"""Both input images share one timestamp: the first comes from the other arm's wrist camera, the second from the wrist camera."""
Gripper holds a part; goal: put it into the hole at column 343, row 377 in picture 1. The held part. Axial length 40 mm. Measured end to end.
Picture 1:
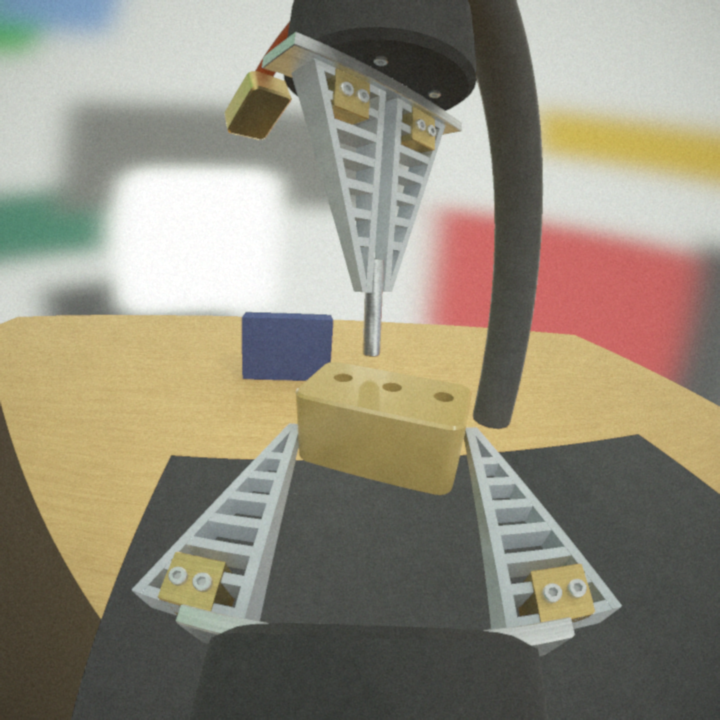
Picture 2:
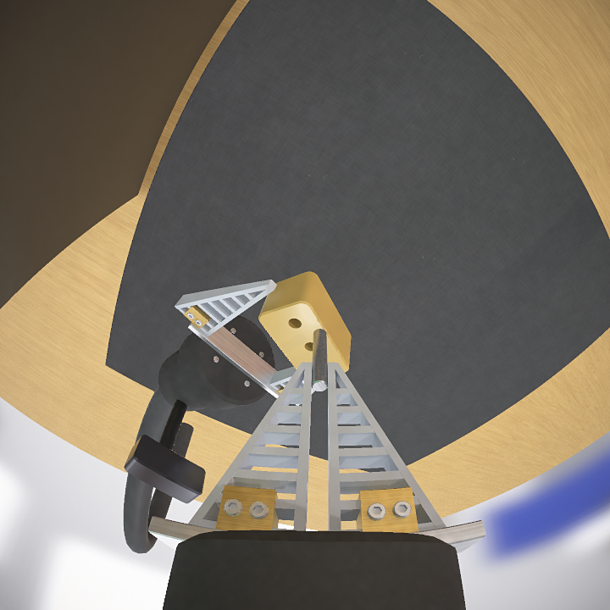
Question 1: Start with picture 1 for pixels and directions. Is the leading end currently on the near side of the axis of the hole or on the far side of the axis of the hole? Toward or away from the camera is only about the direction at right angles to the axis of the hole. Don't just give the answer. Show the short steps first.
Picture 1: leading end at (371,355), hole at (343,377)
Picture 2: leading end at (319,333), hole at (294,323)
Let g be the gap along the axis, d the offset away from picture 1's camera, and s the offset to the right in picture 1
s ≈ 11.0 mm
In picture 1 it looks 9.6 mm out along the axis: 0.9 g + 0.44 d - 0.02 s = 9.6
In picture 2 it looks 1.8 mm out along the axis: 0.69 g - 0.62 d + 0.37 s = 1.8
Solving: g = 5.9 mm, d = 10.2 mm
Answer: far side
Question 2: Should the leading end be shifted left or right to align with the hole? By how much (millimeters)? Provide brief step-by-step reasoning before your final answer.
Leading end at (371,355), hole at (343,377)
Gap along the axis ≈ 5.9 mm
Pushed straight in, it lands at (370,368)
Its miss has a component of 26.9 px right
Scale that way ≈ 2.45 px/mm
Offset = 26.9 / 2.45 = 11.0 mm
Answer: left, 11.0 mm
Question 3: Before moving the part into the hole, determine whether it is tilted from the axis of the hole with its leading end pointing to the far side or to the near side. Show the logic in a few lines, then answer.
Leading end at (371,355)
30 mm back along its center line: (373,282)
If it were straight, that would be at (374,283)
The difference has a component of 2.4 px to the far side
At about 0.49 px/mm, that's 2.4 / 0.49 = 4.9 mm
Its back end leans asin(4.9 / 30) = 9° that way, so its leading end points to the near side
Answer: near side
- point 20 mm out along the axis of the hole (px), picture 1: (344,329)
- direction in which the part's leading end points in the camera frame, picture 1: [-0.03, 0.97, 0.23]
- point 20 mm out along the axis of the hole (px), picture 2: (288,349)
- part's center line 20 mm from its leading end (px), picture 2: (319,357)
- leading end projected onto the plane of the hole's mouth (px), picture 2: (321,326)
